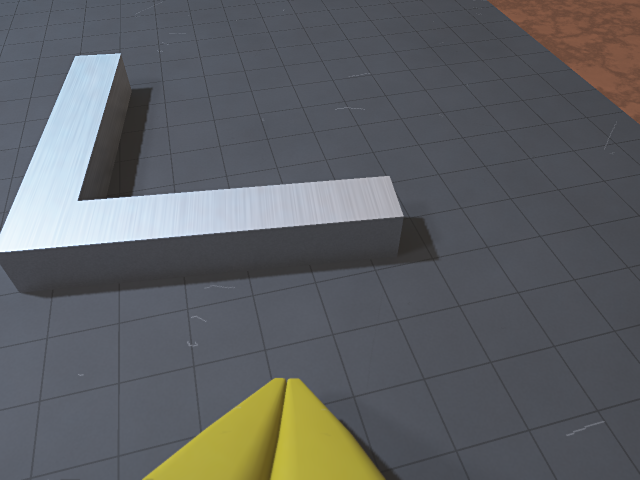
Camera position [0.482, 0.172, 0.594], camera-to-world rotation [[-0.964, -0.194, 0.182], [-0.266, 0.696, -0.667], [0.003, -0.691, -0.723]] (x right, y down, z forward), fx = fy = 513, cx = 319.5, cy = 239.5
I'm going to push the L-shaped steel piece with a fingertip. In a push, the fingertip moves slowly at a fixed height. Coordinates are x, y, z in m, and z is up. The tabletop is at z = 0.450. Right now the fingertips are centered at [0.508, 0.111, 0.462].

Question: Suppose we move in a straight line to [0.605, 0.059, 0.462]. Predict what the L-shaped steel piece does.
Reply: It slides, and turns clockwise by about 10° (seen from above).
